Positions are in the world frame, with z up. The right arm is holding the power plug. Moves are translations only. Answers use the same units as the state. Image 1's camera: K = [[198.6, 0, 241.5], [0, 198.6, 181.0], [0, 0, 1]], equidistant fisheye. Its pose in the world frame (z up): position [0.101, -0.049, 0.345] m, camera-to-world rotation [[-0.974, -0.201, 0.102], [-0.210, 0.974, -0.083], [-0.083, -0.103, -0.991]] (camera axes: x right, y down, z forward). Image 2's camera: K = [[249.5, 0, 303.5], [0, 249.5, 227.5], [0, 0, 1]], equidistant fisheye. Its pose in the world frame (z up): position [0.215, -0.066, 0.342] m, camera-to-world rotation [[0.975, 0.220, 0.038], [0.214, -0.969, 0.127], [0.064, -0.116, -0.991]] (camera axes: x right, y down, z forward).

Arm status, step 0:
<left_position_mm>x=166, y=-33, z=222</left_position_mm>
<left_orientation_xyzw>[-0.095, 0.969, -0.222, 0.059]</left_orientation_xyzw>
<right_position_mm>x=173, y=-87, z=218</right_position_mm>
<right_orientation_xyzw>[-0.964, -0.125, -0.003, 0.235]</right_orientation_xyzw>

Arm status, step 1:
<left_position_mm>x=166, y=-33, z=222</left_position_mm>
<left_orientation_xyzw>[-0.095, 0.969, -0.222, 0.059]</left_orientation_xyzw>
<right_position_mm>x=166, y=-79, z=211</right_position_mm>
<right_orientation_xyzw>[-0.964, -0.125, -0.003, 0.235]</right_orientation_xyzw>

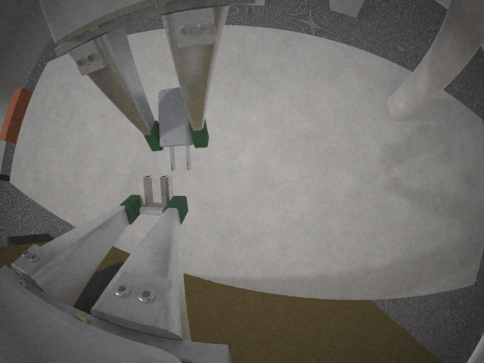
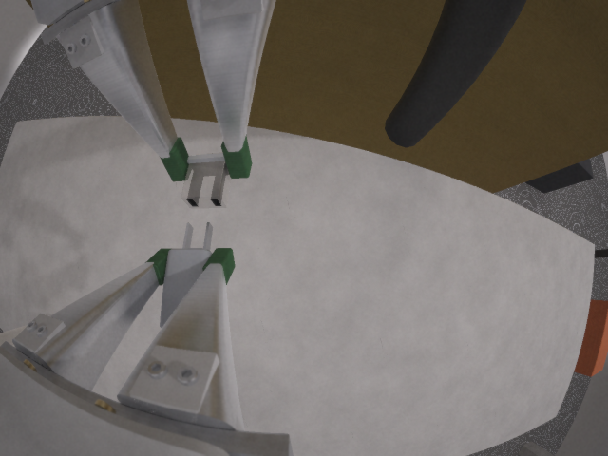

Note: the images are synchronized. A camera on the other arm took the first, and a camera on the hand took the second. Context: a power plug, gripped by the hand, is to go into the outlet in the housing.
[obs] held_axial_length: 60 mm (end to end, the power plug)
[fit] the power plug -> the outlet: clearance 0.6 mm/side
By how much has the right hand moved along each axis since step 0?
x=-7, y=8, z=-7
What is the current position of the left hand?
x=166, y=-33, z=222
